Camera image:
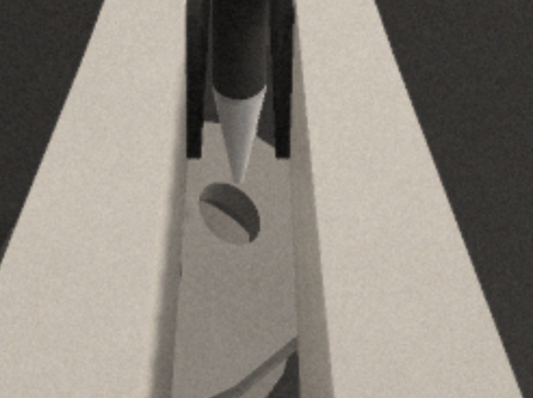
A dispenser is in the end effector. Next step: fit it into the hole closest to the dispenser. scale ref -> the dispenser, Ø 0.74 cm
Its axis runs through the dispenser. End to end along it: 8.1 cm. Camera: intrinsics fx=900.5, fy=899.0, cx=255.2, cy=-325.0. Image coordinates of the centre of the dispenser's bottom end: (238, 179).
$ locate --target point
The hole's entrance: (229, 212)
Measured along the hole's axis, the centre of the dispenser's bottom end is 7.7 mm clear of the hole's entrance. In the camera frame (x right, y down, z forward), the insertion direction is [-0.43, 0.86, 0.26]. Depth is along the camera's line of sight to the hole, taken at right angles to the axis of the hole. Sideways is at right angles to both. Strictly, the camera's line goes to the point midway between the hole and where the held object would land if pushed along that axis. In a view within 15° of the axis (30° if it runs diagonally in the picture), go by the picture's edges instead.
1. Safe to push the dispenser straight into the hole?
No. Swing the dispenser's back end 22.4° right and 10.7° farther from the camera, pivoting on its tip. Shift the dispenser 1 mm right and 2 mm farther from the camera. Then slide it straight in.

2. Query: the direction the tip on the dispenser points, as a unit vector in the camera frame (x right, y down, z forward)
[-0.01, 0.95, 0.30]

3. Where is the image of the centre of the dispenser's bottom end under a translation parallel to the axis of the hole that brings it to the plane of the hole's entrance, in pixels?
(215, 217)

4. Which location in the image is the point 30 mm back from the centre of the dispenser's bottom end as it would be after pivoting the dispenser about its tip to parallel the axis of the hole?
(333, 20)

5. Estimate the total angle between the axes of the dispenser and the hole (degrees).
24.8°
